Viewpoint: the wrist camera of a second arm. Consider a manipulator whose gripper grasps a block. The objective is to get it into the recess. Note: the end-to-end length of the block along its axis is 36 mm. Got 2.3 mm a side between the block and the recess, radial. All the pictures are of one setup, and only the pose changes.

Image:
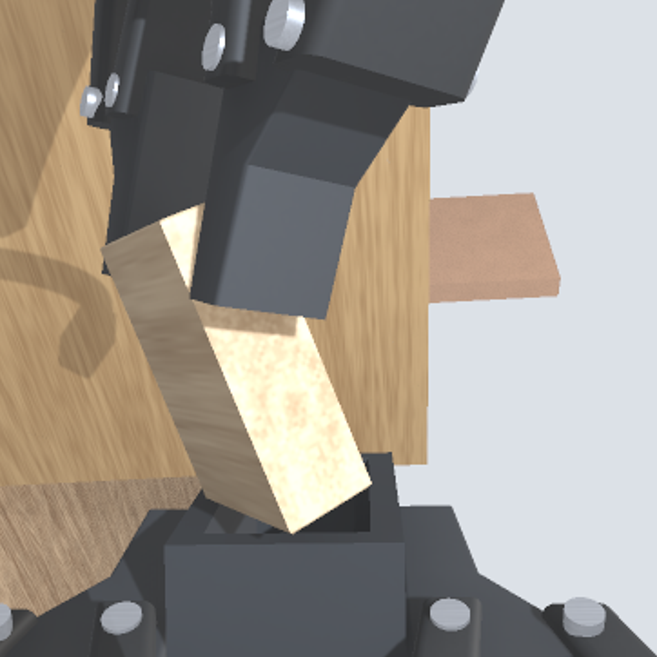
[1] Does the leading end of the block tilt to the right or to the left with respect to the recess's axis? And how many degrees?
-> right, 21°

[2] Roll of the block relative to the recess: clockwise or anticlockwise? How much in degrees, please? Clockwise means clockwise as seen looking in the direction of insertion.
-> anticlockwise, 30°

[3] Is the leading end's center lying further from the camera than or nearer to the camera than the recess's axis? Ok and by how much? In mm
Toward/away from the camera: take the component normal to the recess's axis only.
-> nearer, 12.7 mm

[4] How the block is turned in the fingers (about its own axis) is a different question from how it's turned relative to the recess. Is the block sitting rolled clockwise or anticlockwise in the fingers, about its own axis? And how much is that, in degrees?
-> anticlockwise, 2°

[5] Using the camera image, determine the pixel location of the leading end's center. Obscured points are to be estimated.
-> [282, 493]

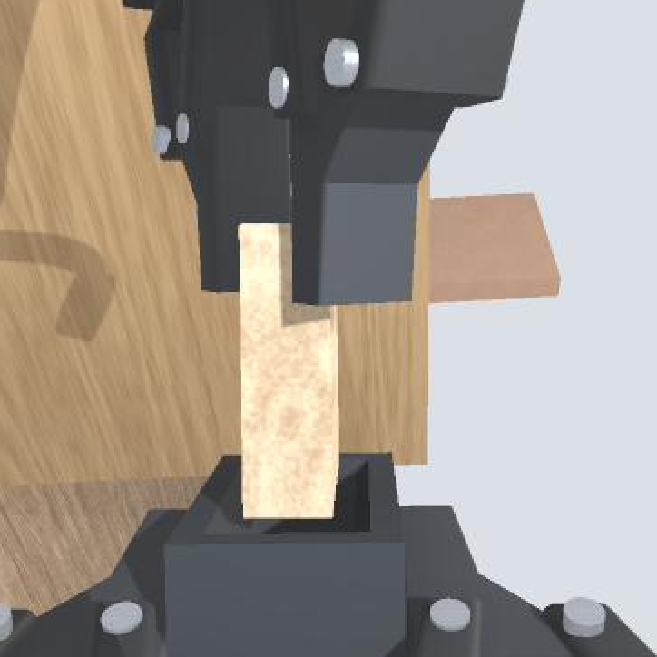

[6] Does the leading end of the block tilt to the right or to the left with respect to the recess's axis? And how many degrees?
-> 0°

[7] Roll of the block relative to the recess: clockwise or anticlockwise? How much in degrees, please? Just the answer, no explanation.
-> 0°

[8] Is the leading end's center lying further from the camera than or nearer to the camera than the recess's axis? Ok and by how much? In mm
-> further, 0.1 mm

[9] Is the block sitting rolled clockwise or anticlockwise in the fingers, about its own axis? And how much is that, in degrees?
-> clockwise, 28°

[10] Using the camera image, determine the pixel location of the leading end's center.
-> [296, 489]

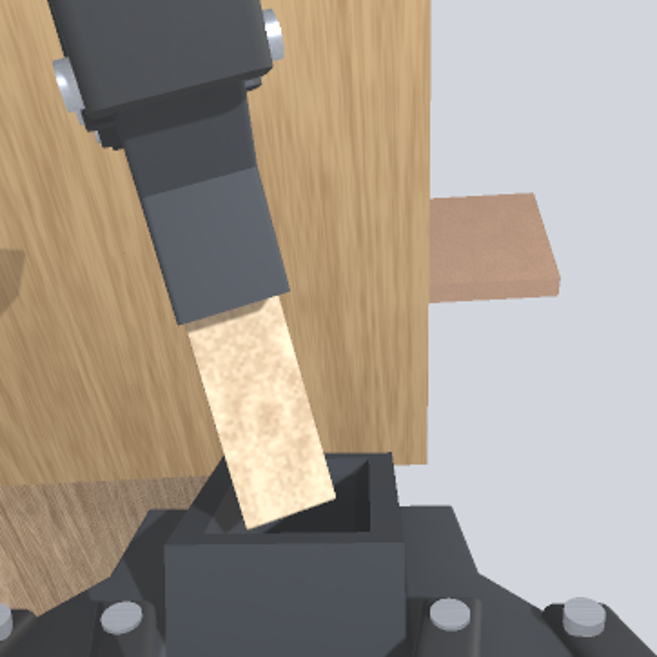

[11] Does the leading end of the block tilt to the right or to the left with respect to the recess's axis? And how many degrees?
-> right, 15°

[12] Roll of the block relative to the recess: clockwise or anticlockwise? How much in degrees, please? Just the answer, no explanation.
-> anticlockwise, 13°

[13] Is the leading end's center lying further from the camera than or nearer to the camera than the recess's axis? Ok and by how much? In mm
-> nearer, 4.4 mm

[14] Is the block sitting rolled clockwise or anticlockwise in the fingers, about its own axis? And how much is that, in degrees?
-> 0°

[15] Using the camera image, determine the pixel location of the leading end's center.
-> [275, 478]

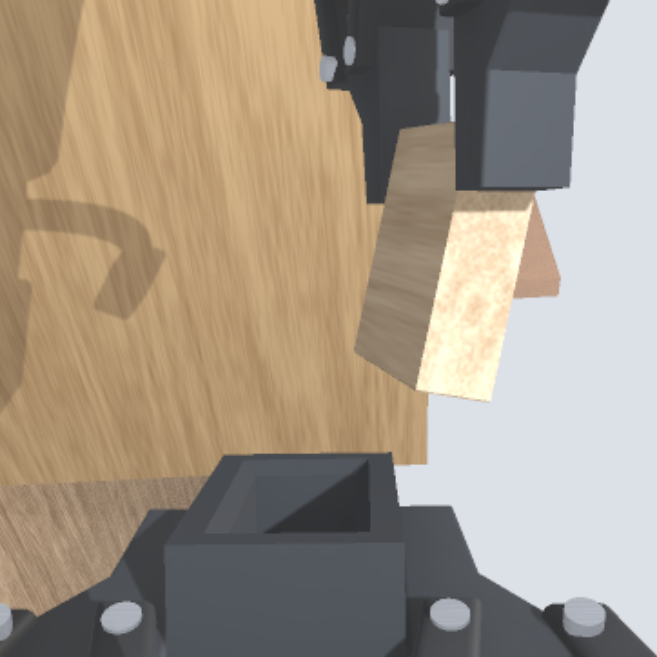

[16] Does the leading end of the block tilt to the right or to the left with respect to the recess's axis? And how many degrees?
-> left, 13°

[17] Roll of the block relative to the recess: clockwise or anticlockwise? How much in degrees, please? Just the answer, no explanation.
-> anticlockwise, 18°

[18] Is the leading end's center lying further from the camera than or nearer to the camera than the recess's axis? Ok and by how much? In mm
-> further, 8.4 mm

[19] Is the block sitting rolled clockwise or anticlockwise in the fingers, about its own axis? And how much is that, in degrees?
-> 0°

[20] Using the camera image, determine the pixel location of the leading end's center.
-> [415, 375]

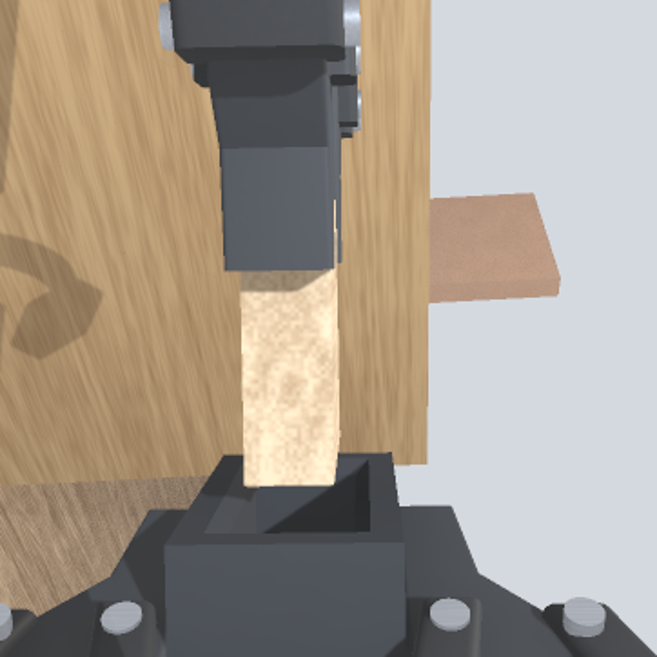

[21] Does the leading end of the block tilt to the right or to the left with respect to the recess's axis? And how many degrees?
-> 0°

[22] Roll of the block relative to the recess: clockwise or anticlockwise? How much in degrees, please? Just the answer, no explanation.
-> 0°

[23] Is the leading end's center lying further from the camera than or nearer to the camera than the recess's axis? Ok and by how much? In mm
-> 0.0 mm

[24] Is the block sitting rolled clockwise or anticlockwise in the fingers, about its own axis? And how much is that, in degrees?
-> 0°

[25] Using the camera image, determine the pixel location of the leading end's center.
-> [297, 460]

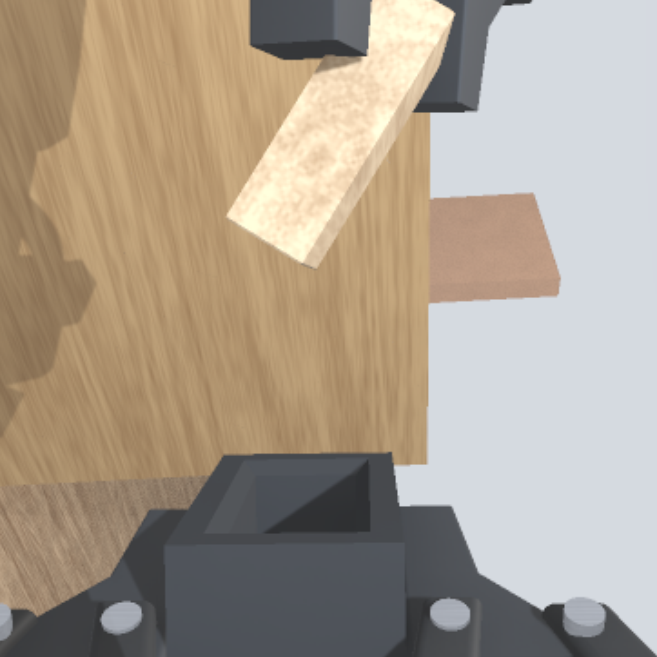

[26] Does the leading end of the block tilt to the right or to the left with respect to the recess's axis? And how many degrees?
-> left, 32°

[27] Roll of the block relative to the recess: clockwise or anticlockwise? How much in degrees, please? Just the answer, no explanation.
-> clockwise, 1°

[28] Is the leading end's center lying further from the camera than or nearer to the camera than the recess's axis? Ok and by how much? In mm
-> further, 0.2 mm

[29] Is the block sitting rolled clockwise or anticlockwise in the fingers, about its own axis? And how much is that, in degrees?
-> anticlockwise, 25°

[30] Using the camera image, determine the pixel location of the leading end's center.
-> [275, 247]

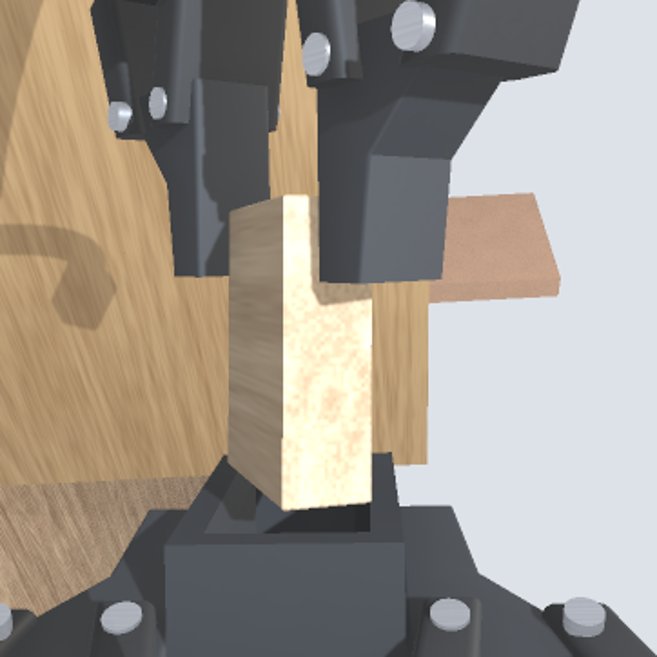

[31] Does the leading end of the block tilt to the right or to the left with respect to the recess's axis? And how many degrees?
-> left, 1°

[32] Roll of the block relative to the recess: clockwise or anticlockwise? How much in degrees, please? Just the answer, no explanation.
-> anticlockwise, 22°

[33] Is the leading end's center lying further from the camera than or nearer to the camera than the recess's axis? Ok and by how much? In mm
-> nearer, 6.1 mm

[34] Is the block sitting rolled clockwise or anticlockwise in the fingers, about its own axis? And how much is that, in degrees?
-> clockwise, 17°

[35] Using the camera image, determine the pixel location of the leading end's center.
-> [293, 482]

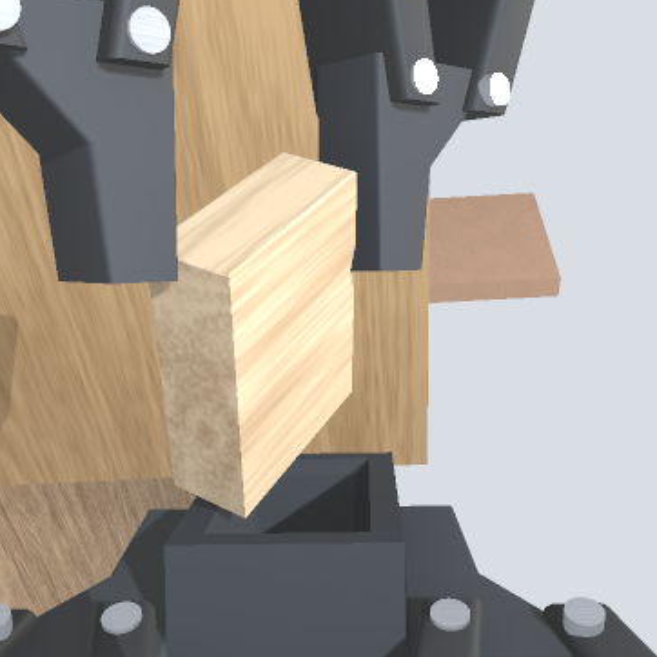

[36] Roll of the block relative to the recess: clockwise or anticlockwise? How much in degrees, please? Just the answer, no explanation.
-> clockwise, 28°

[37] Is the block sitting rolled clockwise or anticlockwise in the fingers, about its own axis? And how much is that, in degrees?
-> anticlockwise, 23°

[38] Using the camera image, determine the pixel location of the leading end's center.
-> [268, 436]
